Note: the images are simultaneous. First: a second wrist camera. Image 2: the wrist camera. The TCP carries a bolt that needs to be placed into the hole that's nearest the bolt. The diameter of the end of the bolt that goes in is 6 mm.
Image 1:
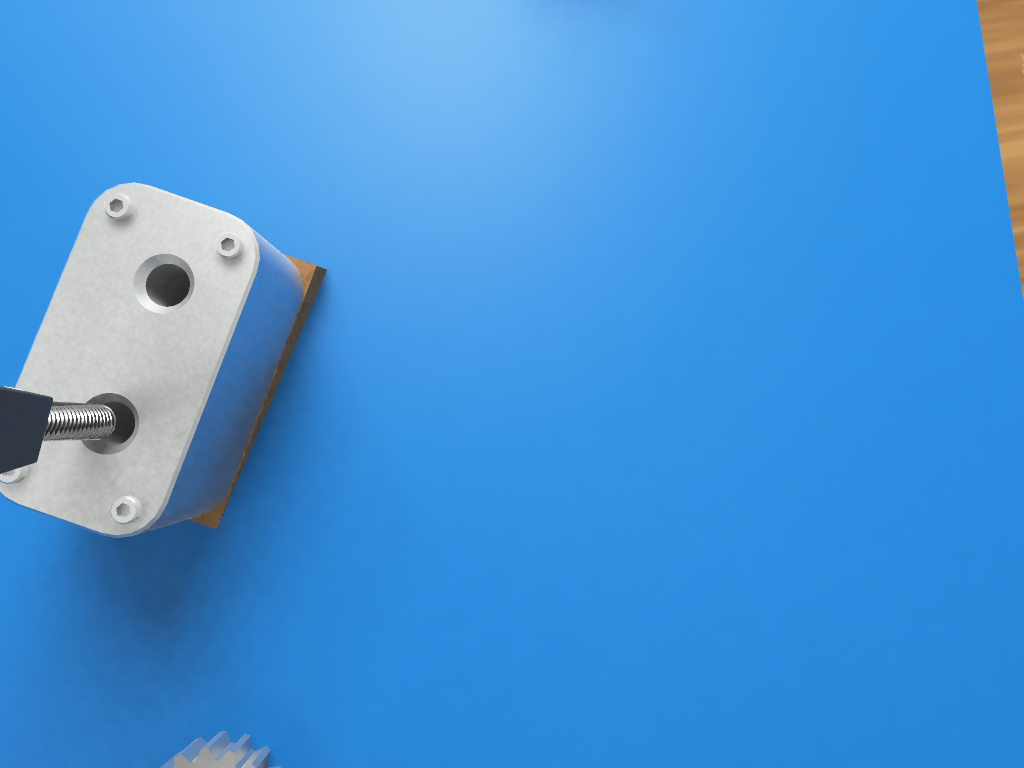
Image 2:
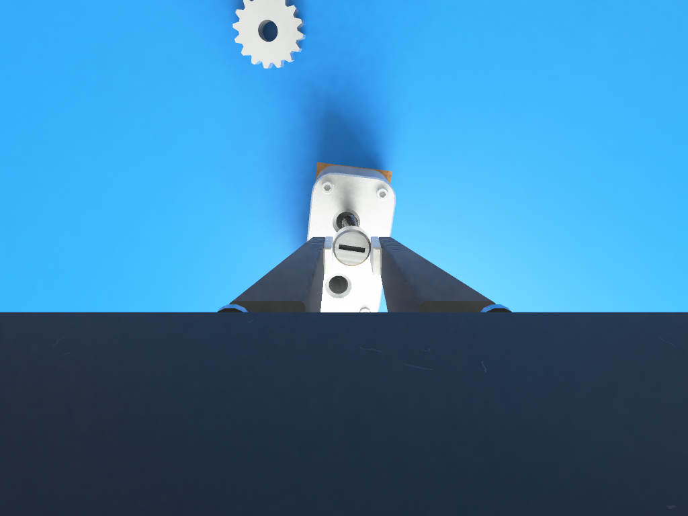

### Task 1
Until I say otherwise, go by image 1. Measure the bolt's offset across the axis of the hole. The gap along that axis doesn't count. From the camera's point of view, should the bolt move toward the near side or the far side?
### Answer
Toward the near side.
